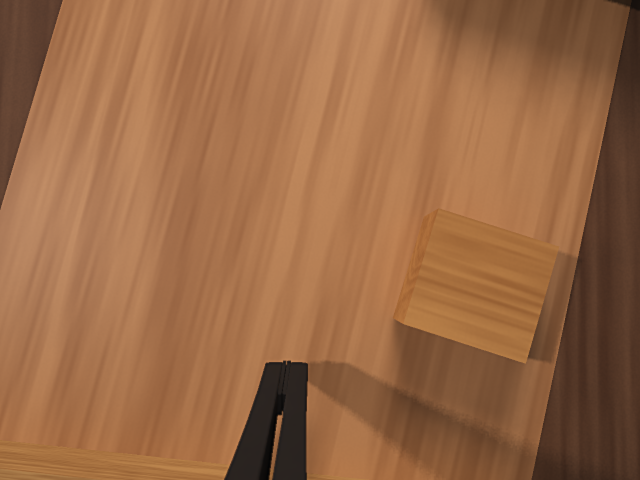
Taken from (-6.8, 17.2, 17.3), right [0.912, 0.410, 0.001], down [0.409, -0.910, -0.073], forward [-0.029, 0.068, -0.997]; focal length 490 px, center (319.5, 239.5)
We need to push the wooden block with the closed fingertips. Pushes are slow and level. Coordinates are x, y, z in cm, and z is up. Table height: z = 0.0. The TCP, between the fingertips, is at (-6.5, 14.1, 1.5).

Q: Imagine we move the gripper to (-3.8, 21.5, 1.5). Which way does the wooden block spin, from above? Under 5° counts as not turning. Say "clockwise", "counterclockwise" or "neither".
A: clockwise
